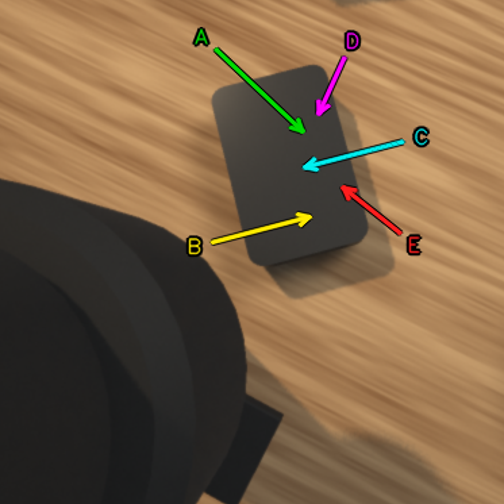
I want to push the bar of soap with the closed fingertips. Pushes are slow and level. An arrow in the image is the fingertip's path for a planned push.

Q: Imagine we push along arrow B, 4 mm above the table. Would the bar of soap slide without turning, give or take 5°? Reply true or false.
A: false
